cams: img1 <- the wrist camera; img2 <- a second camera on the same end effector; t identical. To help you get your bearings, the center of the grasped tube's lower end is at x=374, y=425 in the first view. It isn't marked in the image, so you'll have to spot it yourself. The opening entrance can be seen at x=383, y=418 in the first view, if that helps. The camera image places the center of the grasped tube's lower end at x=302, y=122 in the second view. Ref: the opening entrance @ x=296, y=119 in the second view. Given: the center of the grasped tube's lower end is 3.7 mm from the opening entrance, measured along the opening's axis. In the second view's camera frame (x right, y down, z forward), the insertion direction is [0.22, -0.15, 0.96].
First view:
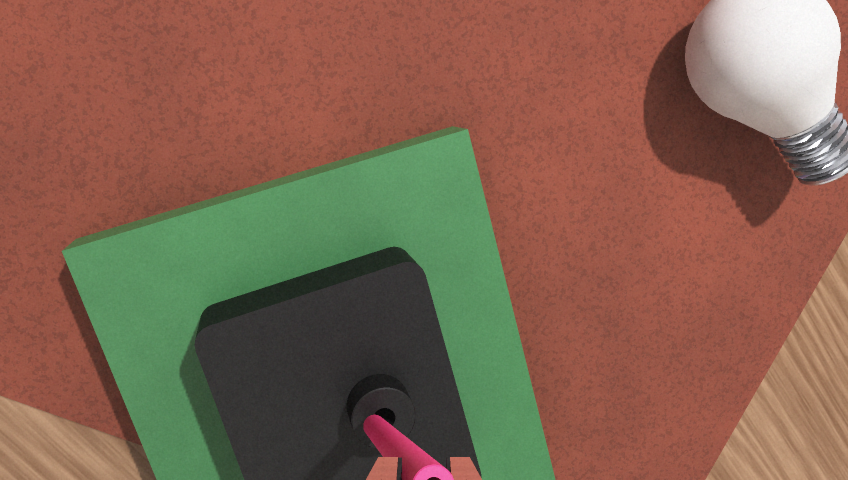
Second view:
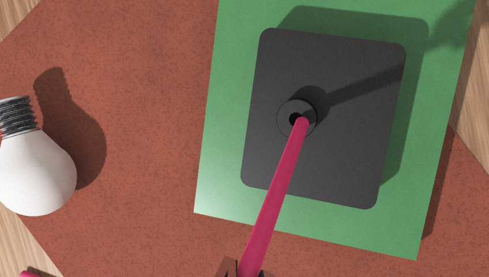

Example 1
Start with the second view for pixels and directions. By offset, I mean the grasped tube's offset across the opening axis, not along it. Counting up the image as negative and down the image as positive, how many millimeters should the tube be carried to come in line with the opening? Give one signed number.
-1.3 mm

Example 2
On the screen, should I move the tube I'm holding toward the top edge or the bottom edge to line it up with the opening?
top

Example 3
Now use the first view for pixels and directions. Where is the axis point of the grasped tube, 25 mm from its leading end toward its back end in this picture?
x=381, y=433

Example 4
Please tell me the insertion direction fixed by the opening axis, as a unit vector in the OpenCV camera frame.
[-0.22, -0.20, 0.95]

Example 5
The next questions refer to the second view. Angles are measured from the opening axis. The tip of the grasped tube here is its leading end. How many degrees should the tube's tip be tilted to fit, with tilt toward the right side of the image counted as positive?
-5°

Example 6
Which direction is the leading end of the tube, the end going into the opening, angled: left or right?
right

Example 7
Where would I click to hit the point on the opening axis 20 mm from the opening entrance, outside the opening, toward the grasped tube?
x=292, y=124

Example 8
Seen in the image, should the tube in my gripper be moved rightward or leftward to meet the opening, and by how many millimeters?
Leftward, 3.6 mm

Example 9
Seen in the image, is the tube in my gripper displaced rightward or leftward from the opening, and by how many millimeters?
Rightward, 3.6 mm

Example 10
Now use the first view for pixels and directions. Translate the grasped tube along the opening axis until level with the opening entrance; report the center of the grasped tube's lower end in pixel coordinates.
x=372, y=420

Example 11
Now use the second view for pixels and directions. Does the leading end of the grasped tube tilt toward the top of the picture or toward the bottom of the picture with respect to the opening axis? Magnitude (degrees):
21° up

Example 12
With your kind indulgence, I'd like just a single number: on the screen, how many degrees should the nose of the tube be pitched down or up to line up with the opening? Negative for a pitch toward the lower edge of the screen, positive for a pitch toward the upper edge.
-21°

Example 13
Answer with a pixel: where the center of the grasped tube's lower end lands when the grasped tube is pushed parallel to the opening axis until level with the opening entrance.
x=302, y=122

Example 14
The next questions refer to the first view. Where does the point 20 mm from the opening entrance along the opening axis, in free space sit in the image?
x=395, y=447

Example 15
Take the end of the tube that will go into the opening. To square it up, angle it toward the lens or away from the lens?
Toward the lens

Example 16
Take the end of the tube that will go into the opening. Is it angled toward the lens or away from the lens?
Away from the lens
